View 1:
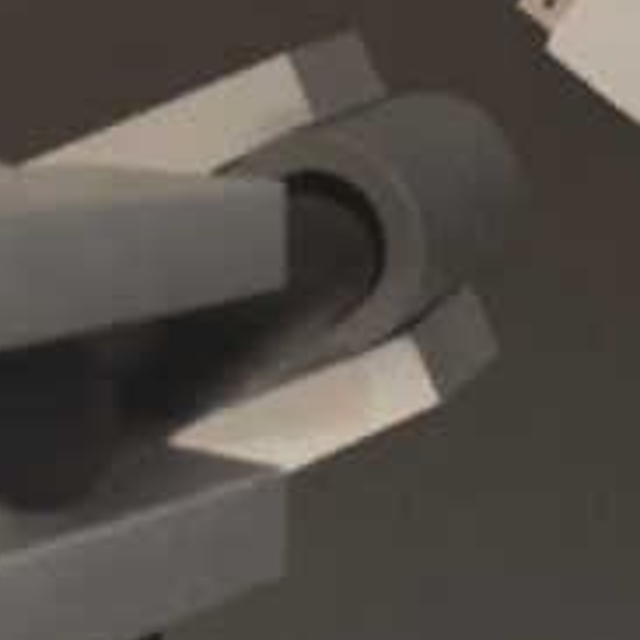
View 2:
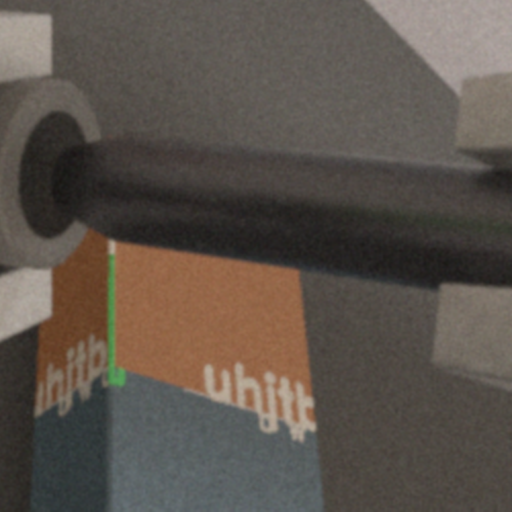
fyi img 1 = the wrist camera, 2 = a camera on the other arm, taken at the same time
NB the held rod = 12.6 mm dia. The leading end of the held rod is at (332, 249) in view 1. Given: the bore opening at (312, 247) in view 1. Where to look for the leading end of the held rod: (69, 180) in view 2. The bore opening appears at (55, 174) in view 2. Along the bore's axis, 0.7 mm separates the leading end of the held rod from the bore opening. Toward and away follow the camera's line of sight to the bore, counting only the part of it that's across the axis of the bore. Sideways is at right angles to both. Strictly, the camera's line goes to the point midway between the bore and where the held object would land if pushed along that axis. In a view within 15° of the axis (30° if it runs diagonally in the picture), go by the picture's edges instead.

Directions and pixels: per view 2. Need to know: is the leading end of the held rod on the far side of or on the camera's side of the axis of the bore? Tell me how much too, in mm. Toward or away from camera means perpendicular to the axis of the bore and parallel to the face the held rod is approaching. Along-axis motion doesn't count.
far side, 2 mm
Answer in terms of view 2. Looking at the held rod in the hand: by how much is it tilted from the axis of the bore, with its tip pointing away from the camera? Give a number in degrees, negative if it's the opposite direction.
0
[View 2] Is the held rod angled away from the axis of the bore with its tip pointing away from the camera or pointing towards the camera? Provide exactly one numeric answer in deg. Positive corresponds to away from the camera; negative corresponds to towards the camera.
0
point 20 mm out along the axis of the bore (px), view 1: (248, 280)
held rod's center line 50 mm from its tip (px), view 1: (146, 353)
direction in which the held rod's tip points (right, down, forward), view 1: [0.28, 0.03, 0.96]
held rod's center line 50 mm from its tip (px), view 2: (493, 233)
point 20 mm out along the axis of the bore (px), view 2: (205, 191)
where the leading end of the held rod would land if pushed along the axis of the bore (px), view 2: (64, 179)
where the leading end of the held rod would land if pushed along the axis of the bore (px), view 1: (334, 248)
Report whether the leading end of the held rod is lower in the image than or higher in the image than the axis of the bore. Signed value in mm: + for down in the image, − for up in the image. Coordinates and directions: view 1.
1
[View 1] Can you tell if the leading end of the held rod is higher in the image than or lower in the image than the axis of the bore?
lower
